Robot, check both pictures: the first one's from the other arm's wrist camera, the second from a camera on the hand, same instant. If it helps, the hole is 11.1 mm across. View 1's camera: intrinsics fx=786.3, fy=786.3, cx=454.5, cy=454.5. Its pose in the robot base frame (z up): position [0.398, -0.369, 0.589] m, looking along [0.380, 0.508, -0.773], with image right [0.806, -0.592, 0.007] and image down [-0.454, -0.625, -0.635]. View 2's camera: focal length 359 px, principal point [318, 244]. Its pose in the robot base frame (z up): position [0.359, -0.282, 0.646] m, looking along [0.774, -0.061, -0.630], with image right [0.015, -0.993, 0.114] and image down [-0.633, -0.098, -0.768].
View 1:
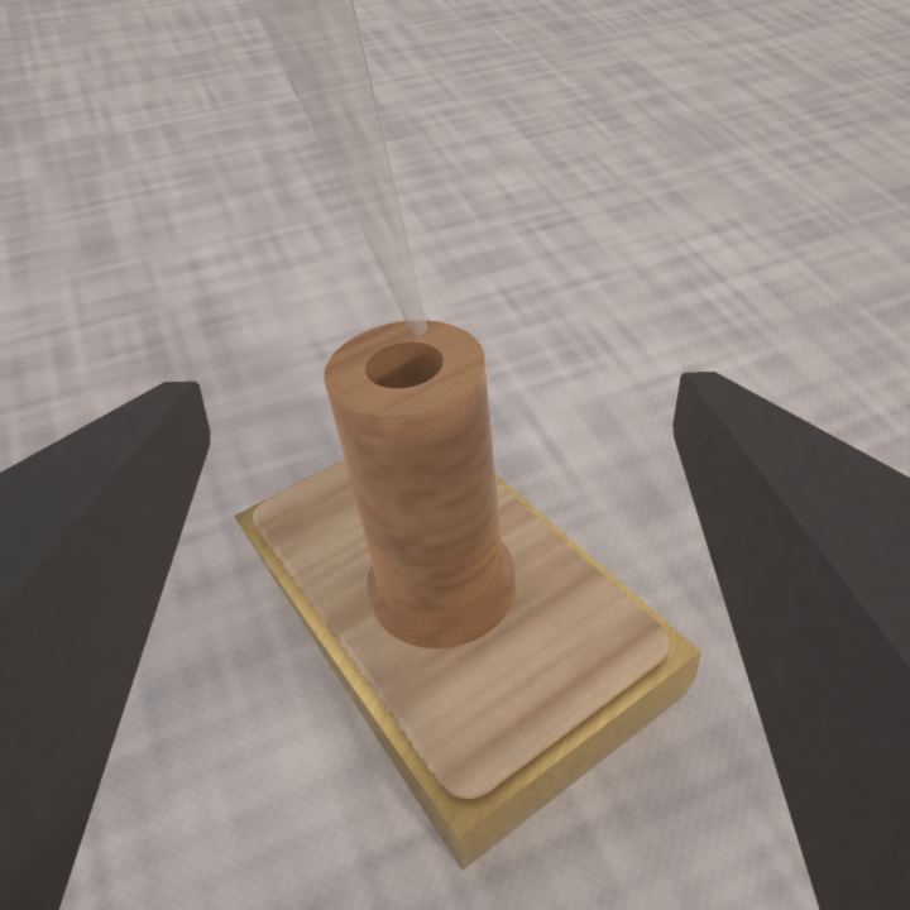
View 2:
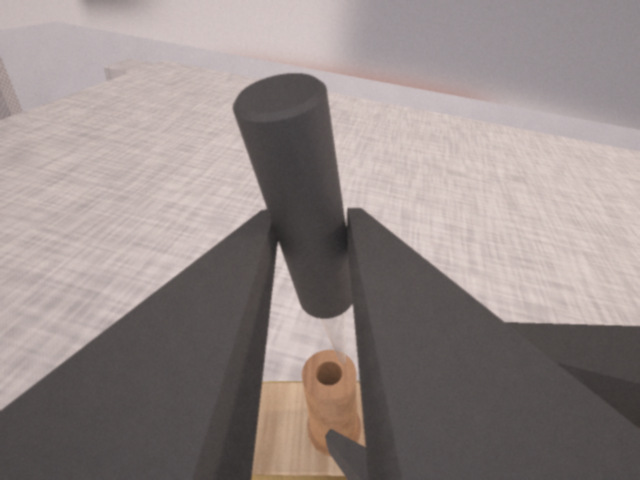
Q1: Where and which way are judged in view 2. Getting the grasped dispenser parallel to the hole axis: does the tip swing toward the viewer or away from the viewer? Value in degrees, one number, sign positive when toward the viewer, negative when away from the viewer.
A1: 8
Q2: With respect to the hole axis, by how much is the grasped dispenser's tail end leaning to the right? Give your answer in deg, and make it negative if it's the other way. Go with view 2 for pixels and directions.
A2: -5
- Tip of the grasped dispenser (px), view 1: [419, 330]
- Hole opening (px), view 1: [404, 364]
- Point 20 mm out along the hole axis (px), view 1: [381, 232]
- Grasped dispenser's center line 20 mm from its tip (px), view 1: [368, 185]
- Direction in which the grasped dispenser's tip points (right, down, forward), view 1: [0.26, 0.71, 0.65]
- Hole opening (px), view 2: [328, 373]
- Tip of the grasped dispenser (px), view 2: [343, 361]
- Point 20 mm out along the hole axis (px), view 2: [326, 344]
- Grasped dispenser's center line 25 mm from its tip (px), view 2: [335, 329]
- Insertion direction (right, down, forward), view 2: [0.07, 0.77, 0.63]
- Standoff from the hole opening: 8.6 mm
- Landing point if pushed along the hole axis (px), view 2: [343, 373]
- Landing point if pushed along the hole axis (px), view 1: [427, 383]
